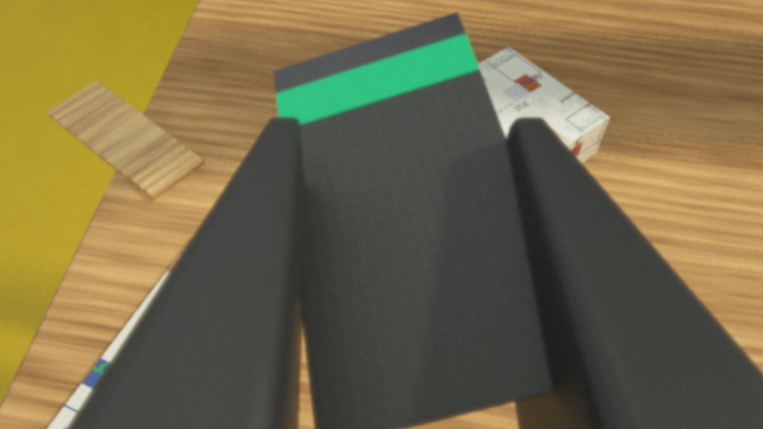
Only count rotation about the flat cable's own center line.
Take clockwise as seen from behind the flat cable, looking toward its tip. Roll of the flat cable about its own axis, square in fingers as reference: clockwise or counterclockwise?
counterclockwise
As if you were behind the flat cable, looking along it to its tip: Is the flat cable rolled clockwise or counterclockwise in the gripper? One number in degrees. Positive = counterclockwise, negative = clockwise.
16.2
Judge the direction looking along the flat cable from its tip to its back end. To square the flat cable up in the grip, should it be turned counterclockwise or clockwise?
counterclockwise
